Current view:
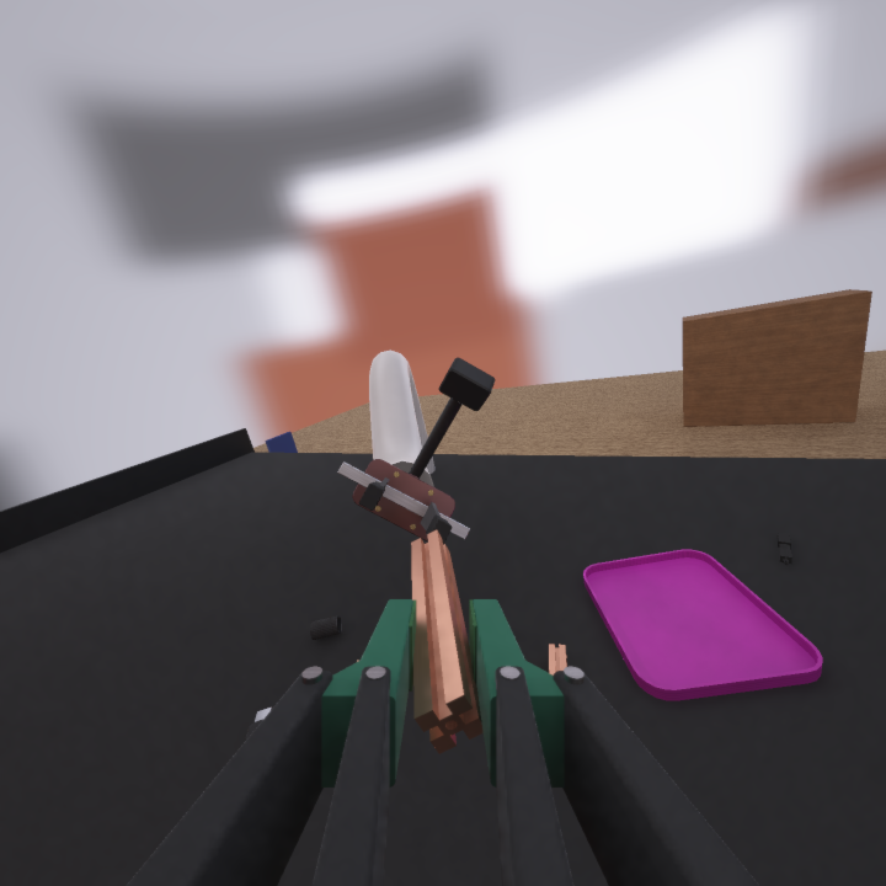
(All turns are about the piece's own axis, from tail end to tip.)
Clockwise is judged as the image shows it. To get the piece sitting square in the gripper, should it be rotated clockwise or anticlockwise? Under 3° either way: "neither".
clockwise
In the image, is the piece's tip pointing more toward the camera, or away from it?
away
